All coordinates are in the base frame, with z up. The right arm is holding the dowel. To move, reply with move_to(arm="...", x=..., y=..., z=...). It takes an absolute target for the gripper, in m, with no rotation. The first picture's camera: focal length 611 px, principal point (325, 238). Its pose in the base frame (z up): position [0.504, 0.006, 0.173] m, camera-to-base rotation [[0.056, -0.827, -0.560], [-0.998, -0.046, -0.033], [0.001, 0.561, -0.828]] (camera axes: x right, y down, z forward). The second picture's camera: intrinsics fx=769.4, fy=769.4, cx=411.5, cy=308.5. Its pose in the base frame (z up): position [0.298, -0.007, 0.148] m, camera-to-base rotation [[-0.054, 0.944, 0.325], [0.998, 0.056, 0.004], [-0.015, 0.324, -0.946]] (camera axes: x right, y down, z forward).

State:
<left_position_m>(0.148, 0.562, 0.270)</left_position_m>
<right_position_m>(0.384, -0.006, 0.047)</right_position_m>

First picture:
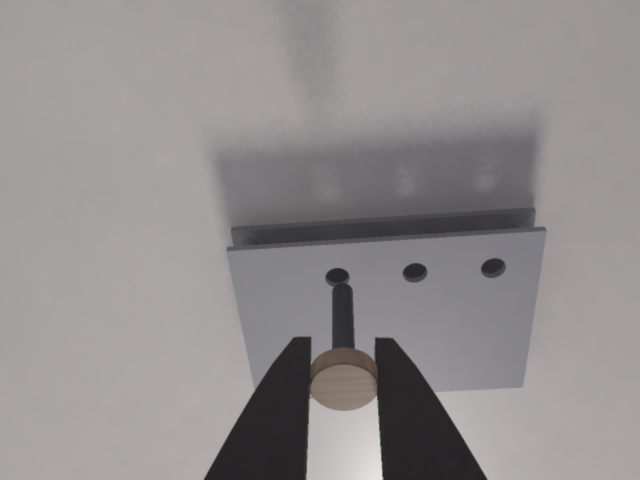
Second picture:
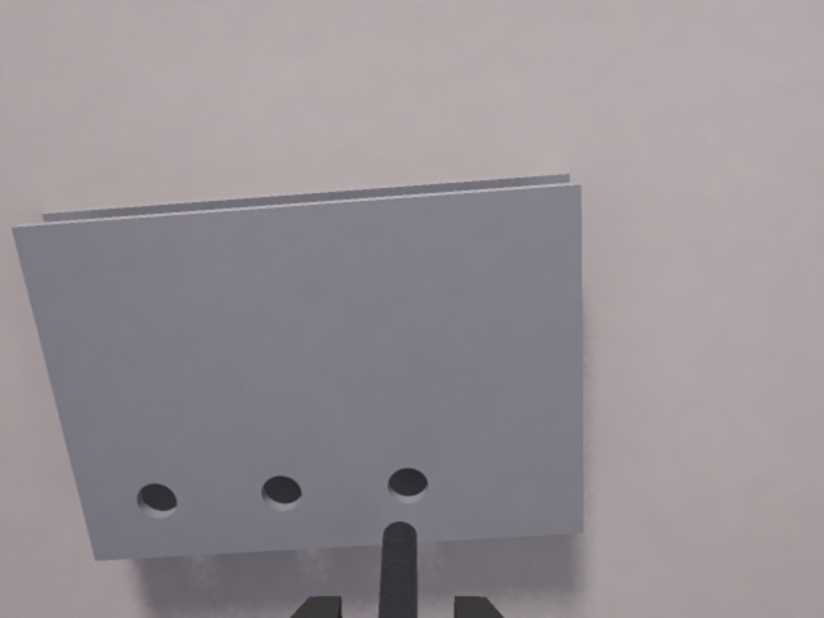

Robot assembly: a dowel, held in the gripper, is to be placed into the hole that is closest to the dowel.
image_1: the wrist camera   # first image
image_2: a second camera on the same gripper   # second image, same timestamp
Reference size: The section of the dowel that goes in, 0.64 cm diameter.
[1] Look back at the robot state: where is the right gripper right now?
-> (0.384, -0.006, 0.047)
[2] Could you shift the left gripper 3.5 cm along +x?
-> move_to(arm="left", x=0.183, y=0.562, z=0.270)
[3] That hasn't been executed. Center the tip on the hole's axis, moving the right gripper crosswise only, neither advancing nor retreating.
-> move_to(arm="right", x=0.380, y=-0.005, z=0.047)
